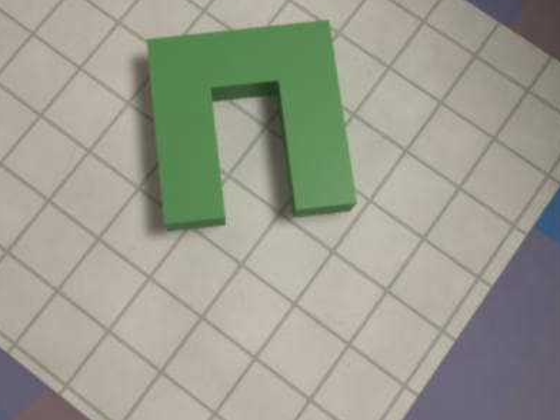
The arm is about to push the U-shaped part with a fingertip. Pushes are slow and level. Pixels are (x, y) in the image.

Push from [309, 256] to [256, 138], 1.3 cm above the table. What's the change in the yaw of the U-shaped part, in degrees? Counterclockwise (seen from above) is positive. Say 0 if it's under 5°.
0
